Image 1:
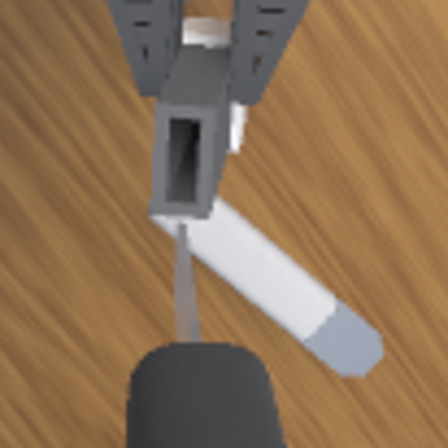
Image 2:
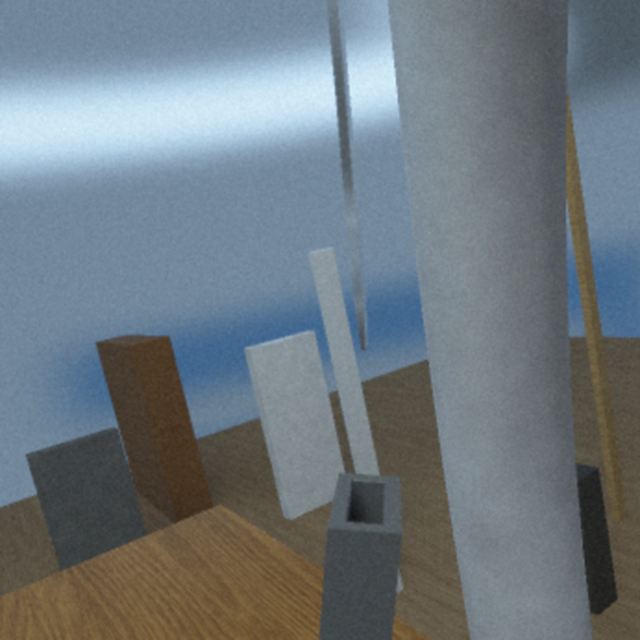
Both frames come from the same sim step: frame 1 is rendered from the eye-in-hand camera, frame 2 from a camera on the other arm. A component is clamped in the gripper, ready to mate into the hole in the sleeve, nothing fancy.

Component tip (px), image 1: [178, 243]
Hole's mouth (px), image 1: [182, 162]
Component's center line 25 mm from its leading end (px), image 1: [184, 305]
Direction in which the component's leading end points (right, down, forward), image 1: [-0.14, -0.19, 0.97]
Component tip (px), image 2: [364, 344]
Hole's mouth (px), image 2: [367, 499]
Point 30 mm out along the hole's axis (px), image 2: [385, 288]
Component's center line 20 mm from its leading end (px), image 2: [352, 201]
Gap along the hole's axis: 21 mm
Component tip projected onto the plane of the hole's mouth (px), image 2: [353, 486]
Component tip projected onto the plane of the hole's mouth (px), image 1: [195, 189]
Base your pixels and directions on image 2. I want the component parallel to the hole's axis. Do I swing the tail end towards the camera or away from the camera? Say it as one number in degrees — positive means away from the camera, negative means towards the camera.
5.3
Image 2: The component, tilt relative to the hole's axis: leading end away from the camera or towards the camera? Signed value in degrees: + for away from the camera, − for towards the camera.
5.3
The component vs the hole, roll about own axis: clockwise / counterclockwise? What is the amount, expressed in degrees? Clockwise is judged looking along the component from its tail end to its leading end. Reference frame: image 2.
0.0 deg
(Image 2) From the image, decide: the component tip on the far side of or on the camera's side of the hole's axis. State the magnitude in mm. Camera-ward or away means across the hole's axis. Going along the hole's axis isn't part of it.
4 mm to the far side
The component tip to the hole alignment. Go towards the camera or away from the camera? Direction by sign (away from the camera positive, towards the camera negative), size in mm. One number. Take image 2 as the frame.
-4
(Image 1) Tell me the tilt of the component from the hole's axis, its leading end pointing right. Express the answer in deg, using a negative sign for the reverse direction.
-7.3
